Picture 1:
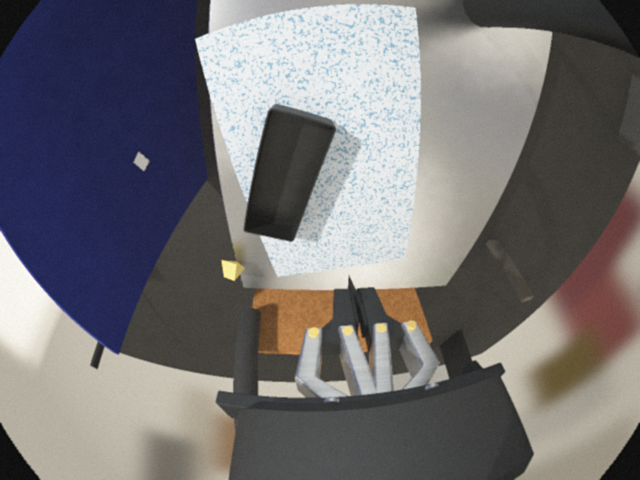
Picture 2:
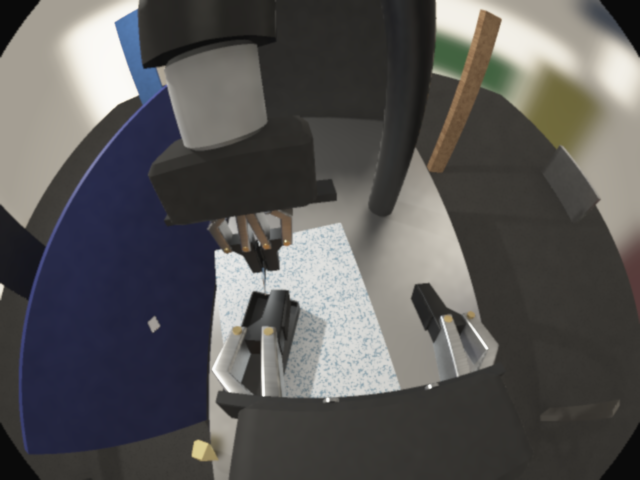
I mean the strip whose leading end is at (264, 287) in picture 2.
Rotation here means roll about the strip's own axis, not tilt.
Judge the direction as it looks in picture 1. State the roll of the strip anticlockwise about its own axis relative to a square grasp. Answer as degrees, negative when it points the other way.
9
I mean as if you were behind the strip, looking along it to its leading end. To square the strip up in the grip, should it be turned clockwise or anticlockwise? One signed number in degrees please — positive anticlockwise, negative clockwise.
-9
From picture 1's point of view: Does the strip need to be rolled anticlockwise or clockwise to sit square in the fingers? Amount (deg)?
Clockwise, 9°
